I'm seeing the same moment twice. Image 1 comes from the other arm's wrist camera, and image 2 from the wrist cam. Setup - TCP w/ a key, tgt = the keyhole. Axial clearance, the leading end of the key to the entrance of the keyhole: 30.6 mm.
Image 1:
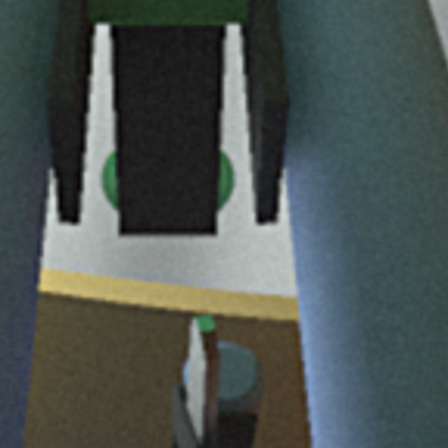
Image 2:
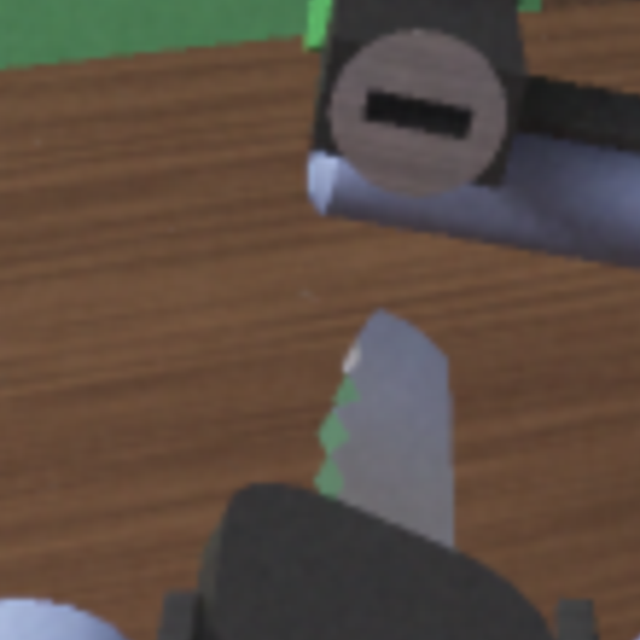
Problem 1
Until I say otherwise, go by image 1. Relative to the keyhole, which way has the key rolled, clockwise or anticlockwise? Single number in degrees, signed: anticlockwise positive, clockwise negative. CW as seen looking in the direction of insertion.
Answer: -14

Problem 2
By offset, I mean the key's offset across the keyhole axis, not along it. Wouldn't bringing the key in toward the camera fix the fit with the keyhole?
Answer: Yes

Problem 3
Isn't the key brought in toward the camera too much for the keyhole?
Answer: No
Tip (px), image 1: (204, 323)
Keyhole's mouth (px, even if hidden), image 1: (168, 177)
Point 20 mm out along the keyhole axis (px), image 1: (168, 284)
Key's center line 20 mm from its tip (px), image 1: (201, 398)
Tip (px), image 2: (387, 328)
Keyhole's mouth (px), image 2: (418, 114)
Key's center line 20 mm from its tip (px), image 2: (384, 475)
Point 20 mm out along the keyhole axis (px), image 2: (419, 209)
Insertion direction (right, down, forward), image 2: [0.02, -0.38, 0.92]
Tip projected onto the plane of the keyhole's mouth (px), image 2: (390, 163)
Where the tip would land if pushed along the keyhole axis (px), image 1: (211, 167)
